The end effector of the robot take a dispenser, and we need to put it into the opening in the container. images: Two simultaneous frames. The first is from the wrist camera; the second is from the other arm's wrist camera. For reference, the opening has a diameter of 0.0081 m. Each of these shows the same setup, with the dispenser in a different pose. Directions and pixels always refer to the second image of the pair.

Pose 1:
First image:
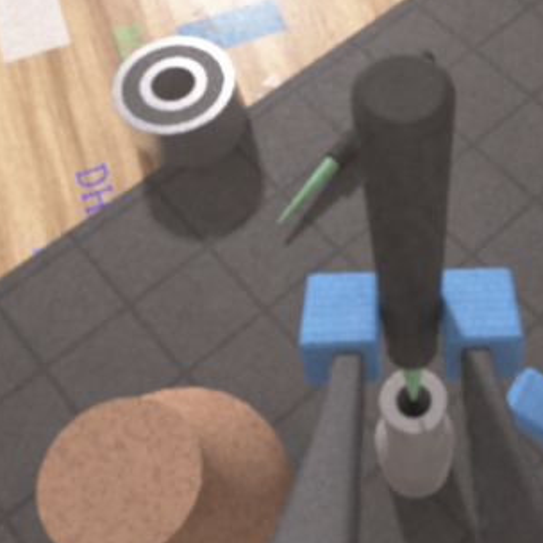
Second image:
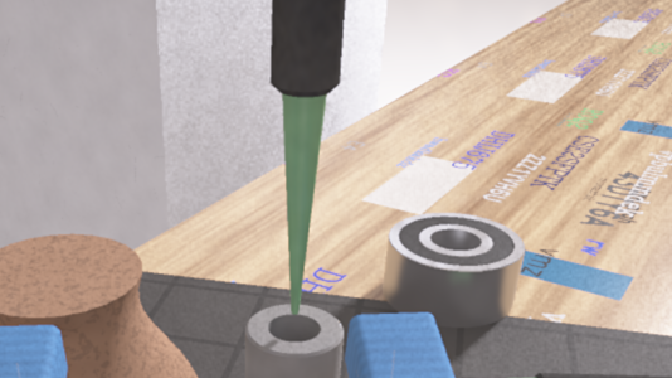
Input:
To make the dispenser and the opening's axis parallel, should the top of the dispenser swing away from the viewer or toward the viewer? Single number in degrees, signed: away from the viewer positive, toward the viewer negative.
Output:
0
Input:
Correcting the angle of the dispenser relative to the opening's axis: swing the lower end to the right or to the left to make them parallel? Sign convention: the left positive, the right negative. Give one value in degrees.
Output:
0
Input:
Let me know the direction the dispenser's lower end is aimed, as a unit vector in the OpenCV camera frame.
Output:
[0.02, 0.83, 0.56]

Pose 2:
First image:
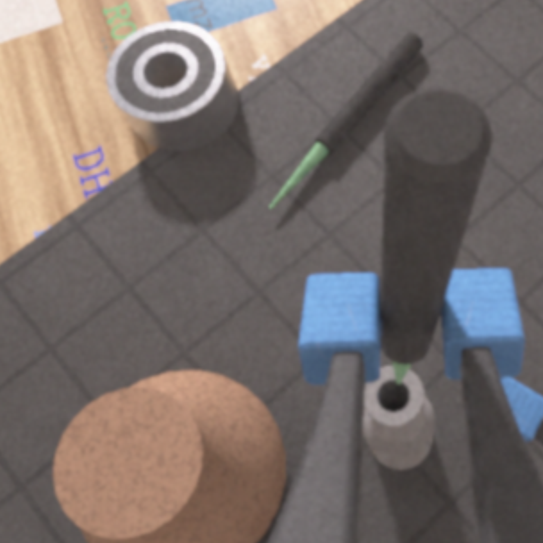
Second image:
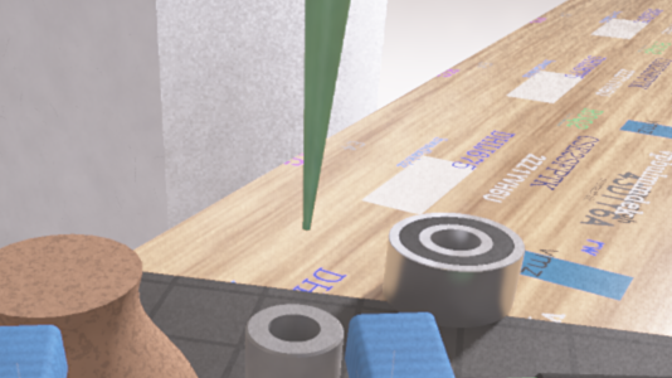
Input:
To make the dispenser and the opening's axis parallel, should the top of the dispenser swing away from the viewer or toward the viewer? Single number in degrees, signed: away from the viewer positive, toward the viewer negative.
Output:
2
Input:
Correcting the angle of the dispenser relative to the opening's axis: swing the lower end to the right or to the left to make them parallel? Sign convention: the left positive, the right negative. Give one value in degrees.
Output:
-2
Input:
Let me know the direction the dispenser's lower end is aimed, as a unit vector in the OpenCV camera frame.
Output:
[-0.02, 0.80, 0.59]

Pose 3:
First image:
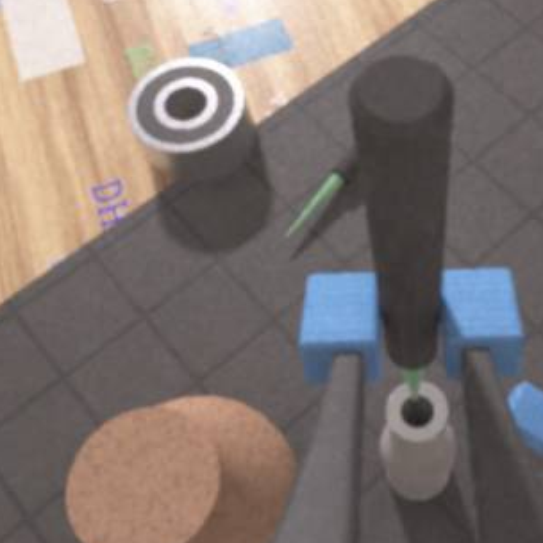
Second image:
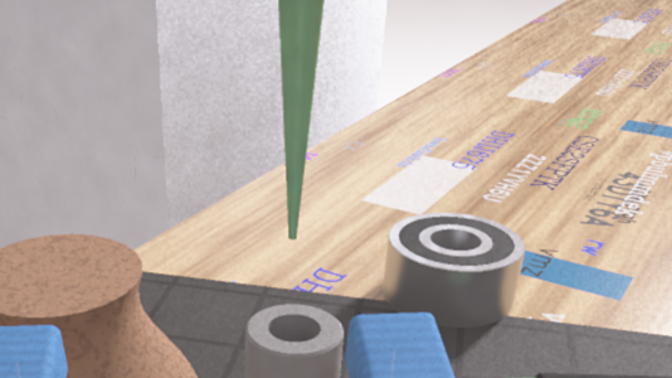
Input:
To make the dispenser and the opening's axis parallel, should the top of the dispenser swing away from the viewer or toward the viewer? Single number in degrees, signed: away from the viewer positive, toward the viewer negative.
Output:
0
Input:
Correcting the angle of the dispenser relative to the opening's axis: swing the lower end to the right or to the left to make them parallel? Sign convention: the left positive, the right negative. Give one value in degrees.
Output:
0
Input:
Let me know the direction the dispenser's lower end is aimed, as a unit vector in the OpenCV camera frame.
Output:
[0.02, 0.83, 0.55]
